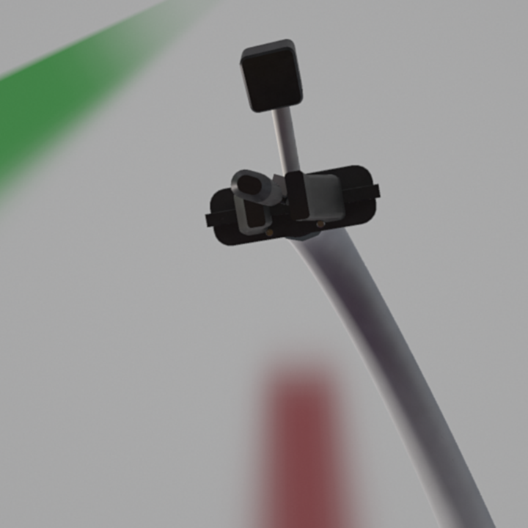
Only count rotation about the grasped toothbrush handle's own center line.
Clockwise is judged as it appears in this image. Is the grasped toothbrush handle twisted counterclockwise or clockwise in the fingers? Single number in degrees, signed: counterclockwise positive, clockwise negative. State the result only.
-26

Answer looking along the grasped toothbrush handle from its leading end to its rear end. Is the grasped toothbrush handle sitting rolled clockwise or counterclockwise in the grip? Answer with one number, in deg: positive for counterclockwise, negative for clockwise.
-26

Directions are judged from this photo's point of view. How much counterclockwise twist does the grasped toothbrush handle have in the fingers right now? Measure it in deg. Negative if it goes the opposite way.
-26
